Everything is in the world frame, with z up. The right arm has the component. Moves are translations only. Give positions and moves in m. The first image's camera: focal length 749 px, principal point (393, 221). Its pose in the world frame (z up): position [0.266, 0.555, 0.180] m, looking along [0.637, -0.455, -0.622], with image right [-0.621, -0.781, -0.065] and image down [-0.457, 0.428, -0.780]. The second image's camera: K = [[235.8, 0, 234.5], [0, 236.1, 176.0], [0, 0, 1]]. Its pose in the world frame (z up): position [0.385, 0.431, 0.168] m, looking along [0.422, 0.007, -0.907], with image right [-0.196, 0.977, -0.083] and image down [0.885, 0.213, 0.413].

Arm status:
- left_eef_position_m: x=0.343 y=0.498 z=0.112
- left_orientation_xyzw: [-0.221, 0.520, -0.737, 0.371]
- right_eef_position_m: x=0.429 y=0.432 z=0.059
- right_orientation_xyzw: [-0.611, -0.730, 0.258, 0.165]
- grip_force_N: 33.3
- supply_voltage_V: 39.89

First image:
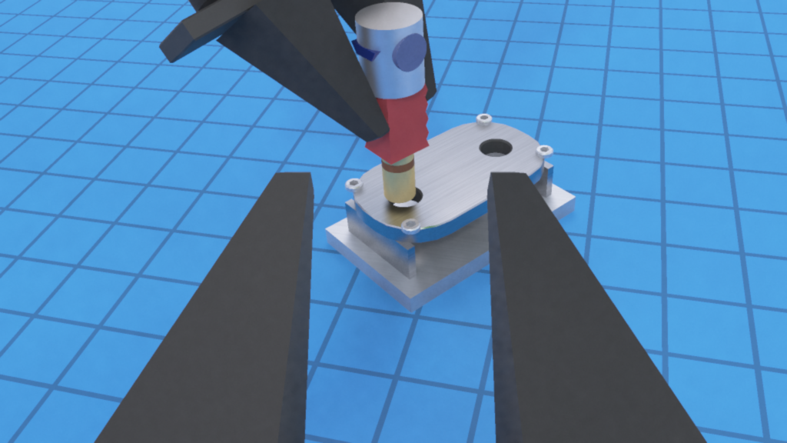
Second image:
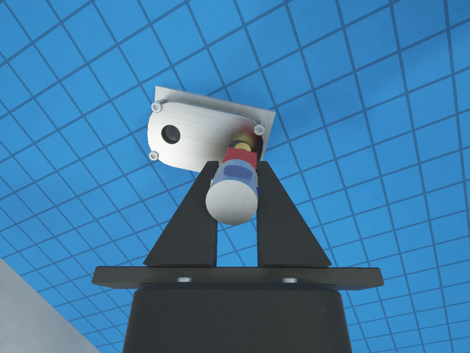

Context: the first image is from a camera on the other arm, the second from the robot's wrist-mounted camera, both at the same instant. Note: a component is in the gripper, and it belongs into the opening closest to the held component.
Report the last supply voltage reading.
39.89 V
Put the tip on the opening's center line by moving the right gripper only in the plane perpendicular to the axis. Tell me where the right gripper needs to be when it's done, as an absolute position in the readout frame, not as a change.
x=0.429 y=0.430 z=0.059
